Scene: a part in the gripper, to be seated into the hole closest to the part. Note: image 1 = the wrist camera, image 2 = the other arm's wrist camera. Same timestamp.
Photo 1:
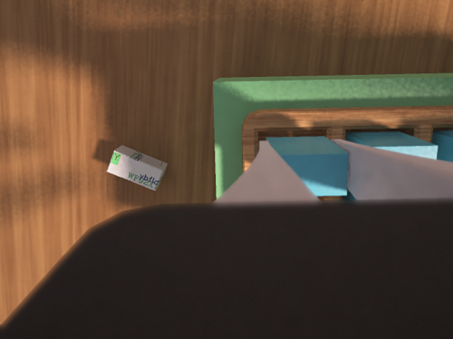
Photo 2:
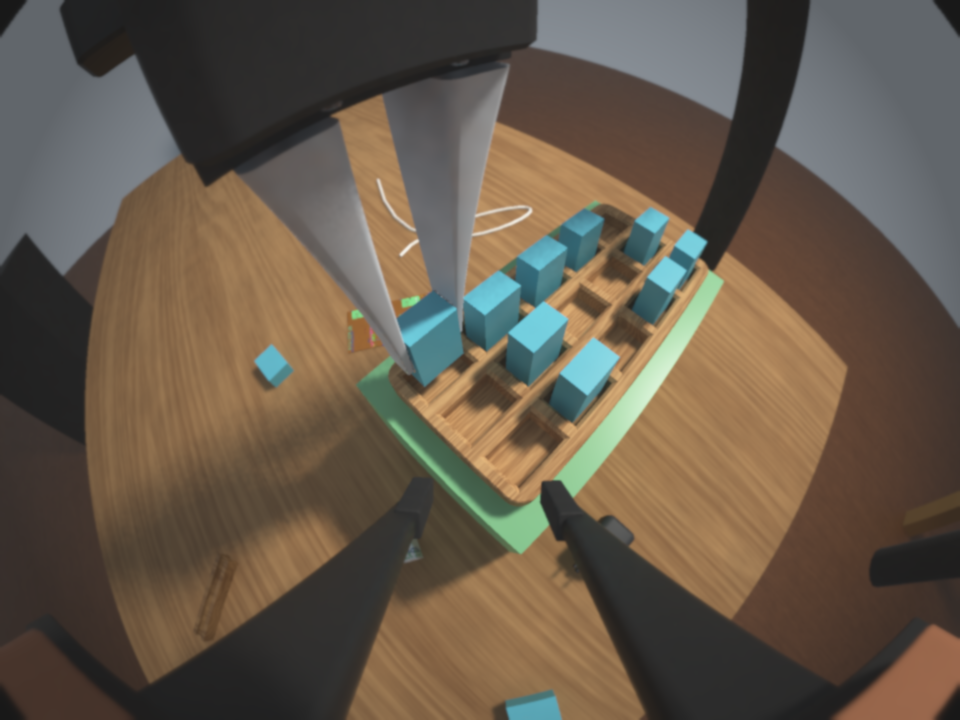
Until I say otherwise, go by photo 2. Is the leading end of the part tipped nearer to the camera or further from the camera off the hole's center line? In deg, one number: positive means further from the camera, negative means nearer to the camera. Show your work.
If it were straight, the part would be seen about 31° from end-on
It's seen about 31° from end-on
Its back end leans 31 - 31 = 0°
Answer: 0

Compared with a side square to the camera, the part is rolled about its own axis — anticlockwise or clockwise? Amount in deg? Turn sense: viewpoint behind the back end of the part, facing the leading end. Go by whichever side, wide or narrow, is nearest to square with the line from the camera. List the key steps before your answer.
Across its leading end, its midline runs from (414, 376) to (452, 344)
Square to the camera, that would run from (409, 367) to (458, 353)
So it's rolled about 27° anticlockwise
Answer: Anticlockwise, 27°

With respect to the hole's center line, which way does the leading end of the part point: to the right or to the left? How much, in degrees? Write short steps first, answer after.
Leading end at (434, 360)
30 mm back along its center line: (424, 327)
If it were straight, that would be at (424, 327)
The difference has a component of 0.1 px to the left
At about 2.19 px/mm, that's 0.1 / 2.19 = 0.0 mm
Its back end leans asin(0.0 / 30) = 0° that way
Answer: 0°

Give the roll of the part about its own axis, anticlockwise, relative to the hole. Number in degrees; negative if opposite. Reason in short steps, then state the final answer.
Across its leading end, its midline runs from (414, 376) to (452, 344)
Matched to the hole, that would run from (414, 376) to (452, 344)
So it's rolled about 0°
Answer: 0
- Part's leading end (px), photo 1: (294, 153)
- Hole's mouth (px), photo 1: (292, 154)
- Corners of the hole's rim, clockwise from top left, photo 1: (258, 131), (327, 130), (325, 175), (258, 176)
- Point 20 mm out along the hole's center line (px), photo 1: (299, 163)
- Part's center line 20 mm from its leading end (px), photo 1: (302, 164)
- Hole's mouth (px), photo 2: (437, 368)
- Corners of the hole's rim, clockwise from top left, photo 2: (401, 374), (446, 337), (474, 361), (428, 401)
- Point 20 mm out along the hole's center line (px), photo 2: (431, 348)
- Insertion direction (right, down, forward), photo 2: [0.04, 0.50, 0.86]
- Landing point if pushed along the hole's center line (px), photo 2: (435, 366)
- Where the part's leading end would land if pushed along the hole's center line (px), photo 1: (292, 151)
